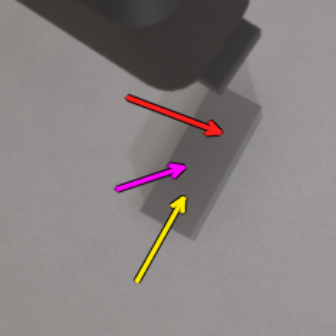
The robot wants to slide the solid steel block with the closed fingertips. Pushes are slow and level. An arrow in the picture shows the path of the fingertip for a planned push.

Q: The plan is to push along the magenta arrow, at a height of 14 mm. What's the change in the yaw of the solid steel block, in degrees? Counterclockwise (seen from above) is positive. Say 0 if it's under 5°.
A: 27
